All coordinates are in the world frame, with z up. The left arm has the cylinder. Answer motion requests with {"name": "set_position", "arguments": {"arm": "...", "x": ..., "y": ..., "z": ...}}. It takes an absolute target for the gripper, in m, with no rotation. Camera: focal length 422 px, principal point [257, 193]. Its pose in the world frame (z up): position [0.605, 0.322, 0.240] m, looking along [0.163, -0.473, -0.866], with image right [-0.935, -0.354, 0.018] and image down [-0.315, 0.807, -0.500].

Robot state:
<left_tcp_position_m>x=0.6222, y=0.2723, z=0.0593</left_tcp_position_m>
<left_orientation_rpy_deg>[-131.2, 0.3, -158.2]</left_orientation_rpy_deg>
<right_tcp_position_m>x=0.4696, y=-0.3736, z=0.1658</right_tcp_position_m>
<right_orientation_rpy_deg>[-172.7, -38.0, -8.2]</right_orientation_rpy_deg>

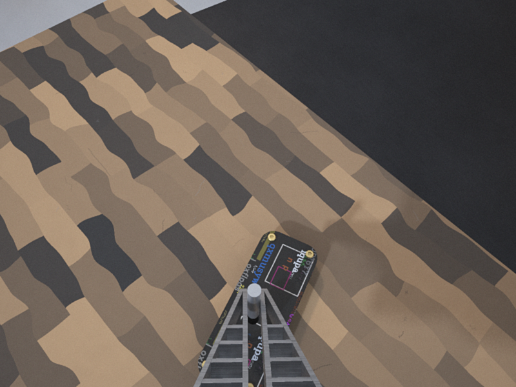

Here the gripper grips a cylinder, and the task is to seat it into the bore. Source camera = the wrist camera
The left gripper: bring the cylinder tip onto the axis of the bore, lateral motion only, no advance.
{"name": "set_position", "arguments": {"arm": "left", "x": 0.6222, "y": 0.2722, "z": 0.0593}}
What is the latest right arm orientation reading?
[-172.7, -38.0, -8.2]
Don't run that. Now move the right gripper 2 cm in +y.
{"name": "set_position", "arguments": {"arm": "right", "x": 0.4696, "y": -0.3536, "z": 0.1658}}
